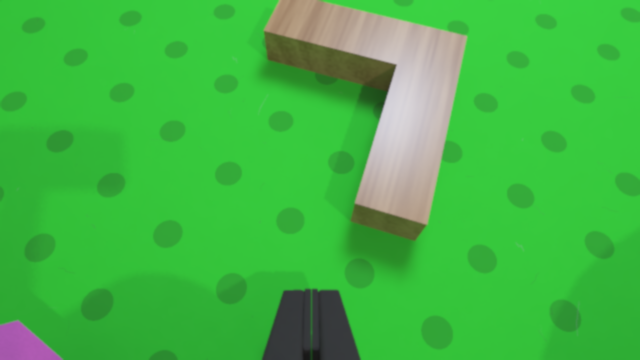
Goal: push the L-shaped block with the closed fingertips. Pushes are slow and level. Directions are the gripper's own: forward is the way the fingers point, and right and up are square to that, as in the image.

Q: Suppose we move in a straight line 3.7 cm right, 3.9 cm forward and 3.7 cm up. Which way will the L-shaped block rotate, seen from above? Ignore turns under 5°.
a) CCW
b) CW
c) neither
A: a

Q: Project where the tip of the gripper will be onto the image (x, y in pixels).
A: (405, 163)

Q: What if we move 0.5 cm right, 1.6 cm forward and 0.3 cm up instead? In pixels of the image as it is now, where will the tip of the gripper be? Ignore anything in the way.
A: (324, 272)

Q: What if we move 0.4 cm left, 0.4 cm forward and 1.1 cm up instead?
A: (298, 273)
